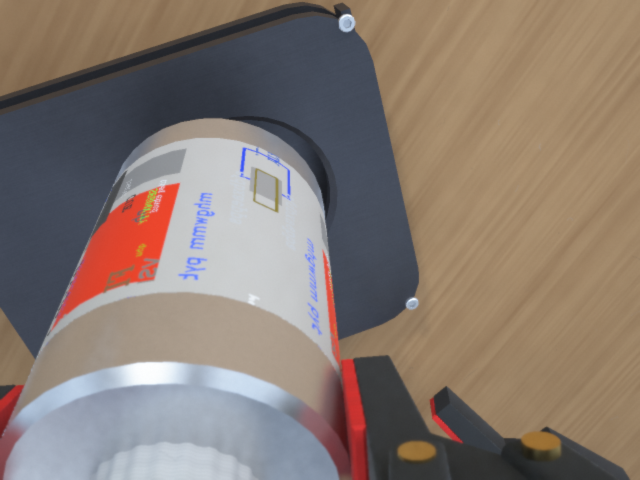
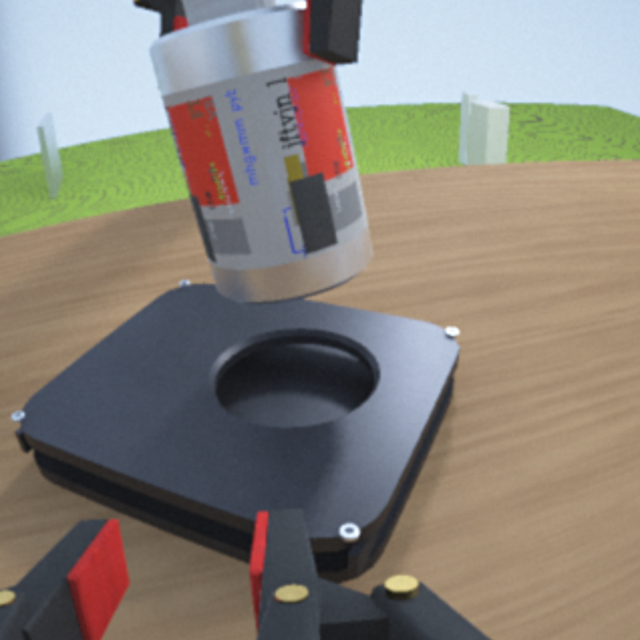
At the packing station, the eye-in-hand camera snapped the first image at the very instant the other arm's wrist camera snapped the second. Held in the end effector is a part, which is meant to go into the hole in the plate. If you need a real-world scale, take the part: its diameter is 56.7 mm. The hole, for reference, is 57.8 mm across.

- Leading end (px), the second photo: (295, 271)
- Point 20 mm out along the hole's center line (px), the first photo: (254, 236)
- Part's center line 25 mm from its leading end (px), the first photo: (212, 265)
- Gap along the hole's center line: 31.1 mm
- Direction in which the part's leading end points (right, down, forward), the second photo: [0.21, 0.83, 0.52]
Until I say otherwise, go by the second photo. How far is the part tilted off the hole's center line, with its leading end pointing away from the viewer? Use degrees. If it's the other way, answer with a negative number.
-4
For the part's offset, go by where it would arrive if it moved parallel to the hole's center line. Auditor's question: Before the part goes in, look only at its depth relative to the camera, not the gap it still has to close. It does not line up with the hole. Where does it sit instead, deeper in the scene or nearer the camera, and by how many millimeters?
Deeper in the scene, 18.0 mm
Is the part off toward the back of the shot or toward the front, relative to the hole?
Toward the back
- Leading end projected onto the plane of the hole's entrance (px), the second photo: (299, 345)
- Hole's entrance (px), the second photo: (293, 372)
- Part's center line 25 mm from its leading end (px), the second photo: (279, 204)
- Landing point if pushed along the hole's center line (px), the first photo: (210, 166)
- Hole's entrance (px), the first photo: (246, 206)
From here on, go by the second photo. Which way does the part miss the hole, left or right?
right
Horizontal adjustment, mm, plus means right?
-2.7 mm
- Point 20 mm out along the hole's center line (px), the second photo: (290, 323)
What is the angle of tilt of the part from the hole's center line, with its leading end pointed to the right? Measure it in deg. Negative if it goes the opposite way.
+10
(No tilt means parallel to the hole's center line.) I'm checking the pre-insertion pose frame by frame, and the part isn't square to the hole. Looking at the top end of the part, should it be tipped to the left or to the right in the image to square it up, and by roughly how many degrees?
To the right, about 10°
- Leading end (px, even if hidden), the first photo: (220, 212)
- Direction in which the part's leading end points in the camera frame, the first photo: [-0.05, -0.54, 0.84]
